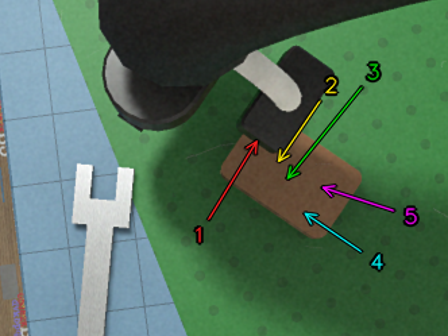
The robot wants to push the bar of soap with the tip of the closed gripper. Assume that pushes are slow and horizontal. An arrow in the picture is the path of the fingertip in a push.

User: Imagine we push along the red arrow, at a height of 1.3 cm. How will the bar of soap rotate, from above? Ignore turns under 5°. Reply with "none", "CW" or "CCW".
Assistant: CW
